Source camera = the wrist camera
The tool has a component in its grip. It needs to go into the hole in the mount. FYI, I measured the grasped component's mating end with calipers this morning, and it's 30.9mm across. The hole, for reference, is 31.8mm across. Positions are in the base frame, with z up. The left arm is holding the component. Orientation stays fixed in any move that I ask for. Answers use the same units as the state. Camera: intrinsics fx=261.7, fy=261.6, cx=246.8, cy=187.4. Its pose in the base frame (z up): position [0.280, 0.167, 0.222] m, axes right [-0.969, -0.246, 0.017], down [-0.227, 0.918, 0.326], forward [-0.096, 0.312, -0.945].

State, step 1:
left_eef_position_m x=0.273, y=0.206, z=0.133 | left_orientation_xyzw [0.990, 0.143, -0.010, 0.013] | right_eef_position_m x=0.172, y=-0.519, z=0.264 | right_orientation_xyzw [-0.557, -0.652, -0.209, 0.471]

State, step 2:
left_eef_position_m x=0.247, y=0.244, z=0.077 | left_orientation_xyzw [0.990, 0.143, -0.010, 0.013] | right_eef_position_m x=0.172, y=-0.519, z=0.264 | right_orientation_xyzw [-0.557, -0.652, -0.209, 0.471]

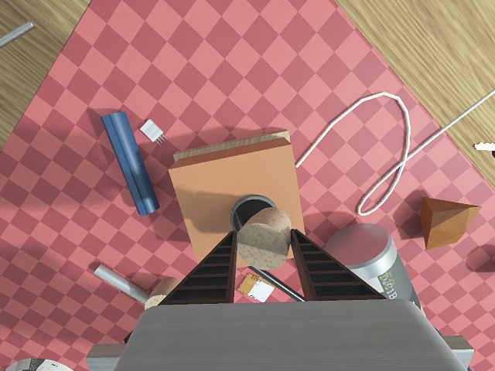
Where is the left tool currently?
x=0.247, y=0.244, z=0.077

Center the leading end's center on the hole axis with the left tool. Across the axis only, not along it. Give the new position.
x=0.259, y=0.247, z=0.077
